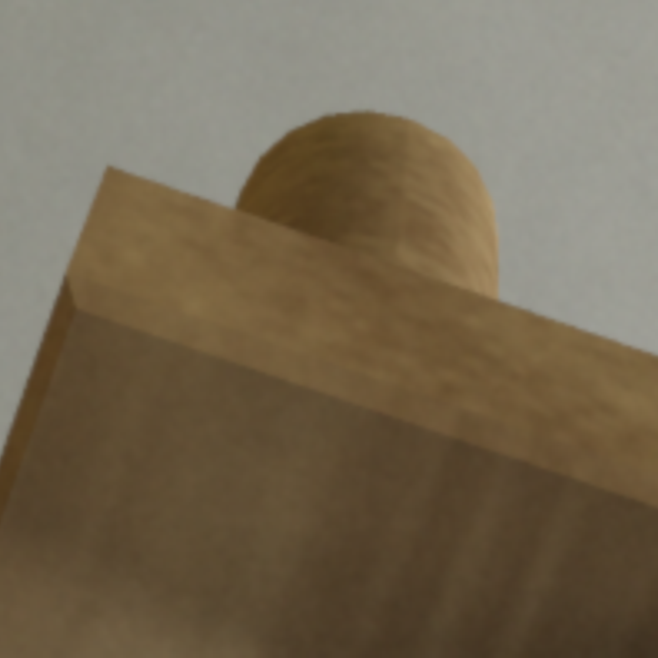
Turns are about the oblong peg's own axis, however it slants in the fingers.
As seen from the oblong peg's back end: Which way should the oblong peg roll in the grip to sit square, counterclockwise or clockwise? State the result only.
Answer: counterclockwise
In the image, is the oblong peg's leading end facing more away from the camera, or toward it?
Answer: away
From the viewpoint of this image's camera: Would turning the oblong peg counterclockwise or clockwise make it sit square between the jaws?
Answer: counterclockwise
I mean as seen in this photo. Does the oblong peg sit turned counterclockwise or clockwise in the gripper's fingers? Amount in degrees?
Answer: clockwise, 19°
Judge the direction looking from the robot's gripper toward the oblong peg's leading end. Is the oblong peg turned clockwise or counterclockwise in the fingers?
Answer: clockwise
